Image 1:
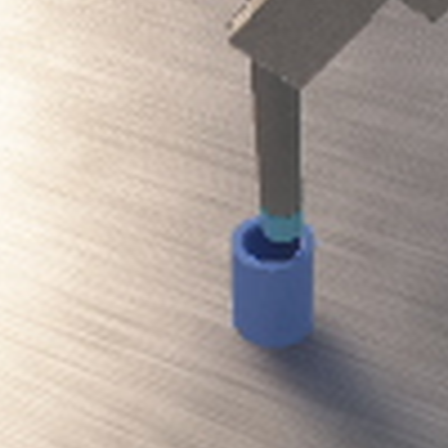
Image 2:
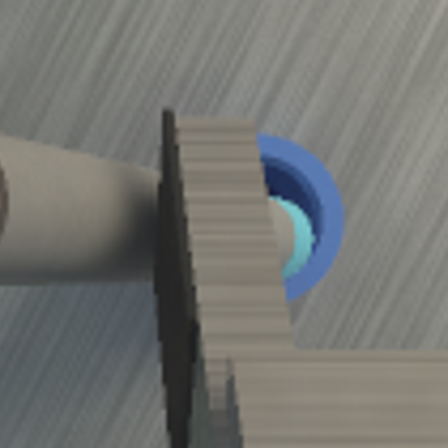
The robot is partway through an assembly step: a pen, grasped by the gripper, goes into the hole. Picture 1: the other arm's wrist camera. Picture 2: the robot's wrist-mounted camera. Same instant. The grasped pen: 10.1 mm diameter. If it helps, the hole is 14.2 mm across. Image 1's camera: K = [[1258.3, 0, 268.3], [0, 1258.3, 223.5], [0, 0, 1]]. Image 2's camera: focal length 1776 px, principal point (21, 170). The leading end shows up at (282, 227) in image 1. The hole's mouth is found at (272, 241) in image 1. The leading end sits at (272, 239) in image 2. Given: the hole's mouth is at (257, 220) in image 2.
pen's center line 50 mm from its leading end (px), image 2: (177, 229)
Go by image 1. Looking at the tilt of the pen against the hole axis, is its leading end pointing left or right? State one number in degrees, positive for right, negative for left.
2
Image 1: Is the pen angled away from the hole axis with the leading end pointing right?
yes
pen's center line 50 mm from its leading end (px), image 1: (276, 109)
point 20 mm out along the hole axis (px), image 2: (281, 219)
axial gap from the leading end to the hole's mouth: 3.6 mm
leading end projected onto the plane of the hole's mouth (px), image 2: (268, 239)
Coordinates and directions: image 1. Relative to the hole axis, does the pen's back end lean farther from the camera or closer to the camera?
closer
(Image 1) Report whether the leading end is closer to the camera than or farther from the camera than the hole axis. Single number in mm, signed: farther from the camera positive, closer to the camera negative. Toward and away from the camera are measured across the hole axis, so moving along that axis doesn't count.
1.3
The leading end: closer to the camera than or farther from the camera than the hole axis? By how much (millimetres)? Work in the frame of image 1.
farther, 1.3 mm
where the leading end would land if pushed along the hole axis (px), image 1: (281, 237)
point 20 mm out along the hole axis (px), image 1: (272, 179)
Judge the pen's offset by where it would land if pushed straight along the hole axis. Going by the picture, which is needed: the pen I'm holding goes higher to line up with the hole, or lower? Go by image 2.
higher
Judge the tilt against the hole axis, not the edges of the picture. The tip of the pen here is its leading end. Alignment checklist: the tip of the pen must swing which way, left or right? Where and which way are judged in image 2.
left
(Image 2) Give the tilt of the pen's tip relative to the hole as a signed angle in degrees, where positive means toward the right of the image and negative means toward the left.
+18°
